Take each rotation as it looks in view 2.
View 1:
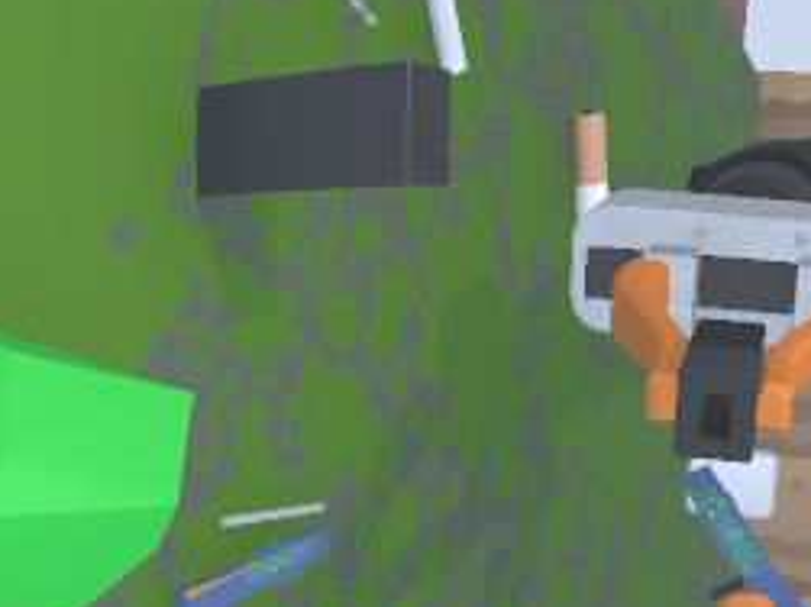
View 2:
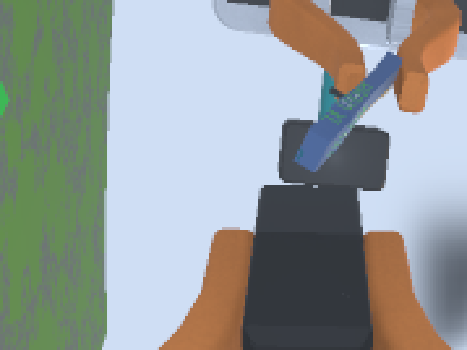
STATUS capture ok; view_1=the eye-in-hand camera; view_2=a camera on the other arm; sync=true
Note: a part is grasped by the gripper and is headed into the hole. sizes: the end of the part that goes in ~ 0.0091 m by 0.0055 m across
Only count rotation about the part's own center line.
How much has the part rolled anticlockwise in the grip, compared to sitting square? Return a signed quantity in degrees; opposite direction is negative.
-17.7
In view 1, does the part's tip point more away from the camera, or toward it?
away
